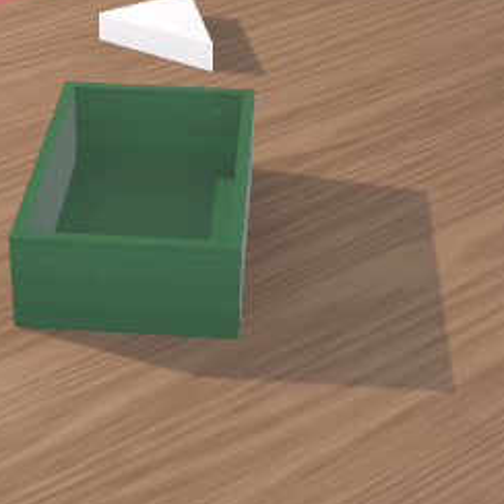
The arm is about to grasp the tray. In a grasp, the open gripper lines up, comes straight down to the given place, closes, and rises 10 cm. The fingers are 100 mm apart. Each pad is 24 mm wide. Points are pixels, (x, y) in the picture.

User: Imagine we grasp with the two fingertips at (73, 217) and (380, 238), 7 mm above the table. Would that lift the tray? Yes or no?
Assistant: No
